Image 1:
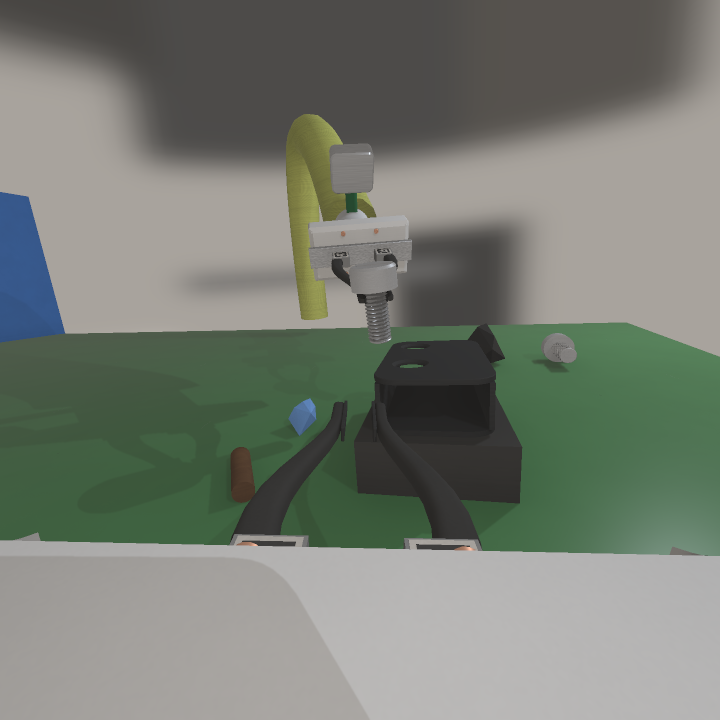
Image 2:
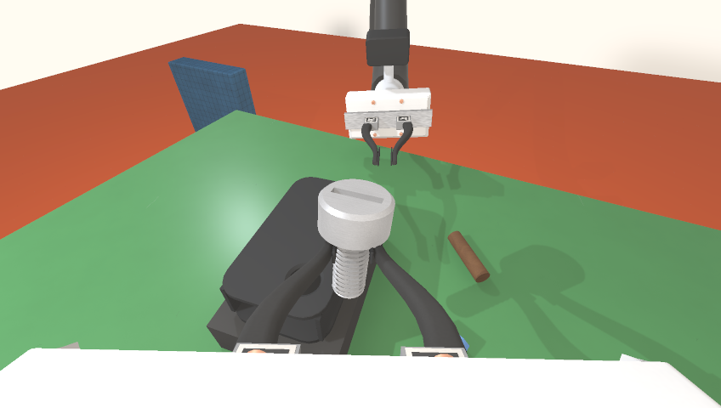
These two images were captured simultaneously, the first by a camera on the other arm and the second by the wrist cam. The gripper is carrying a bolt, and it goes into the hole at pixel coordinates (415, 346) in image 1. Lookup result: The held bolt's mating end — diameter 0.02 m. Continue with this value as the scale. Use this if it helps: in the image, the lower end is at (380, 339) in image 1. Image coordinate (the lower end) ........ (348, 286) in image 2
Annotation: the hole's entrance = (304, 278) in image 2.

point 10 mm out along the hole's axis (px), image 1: (415, 334)
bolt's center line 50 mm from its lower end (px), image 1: (373, 282)
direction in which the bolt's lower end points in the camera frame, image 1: [0.13, 0.91, 0.40]
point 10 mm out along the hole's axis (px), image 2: (302, 269)
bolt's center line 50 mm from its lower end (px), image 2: (354, 218)
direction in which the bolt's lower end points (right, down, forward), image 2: [-0.08, 0.85, 0.52]
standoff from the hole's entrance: 6.3 mm
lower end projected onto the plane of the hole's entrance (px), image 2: (348, 292)
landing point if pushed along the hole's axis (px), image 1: (380, 347)

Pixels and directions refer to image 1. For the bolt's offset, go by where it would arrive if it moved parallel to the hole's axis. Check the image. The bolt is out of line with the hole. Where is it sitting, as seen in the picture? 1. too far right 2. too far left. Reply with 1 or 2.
2

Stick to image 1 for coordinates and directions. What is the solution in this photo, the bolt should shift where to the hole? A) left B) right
B

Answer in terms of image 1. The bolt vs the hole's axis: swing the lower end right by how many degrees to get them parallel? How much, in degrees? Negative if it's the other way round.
-3

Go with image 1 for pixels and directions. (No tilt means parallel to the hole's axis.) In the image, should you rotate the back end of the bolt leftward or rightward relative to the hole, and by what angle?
Rightward, 3°

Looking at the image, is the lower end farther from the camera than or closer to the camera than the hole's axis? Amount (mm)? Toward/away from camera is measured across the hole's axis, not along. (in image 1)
farther, 3.7 mm

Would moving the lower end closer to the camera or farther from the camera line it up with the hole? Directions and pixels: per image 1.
closer

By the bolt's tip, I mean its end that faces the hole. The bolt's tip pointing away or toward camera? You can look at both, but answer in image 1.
away

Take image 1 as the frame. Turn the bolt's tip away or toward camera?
toward

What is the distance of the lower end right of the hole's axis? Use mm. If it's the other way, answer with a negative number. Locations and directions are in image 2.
26.4

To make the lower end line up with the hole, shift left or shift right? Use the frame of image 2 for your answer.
left
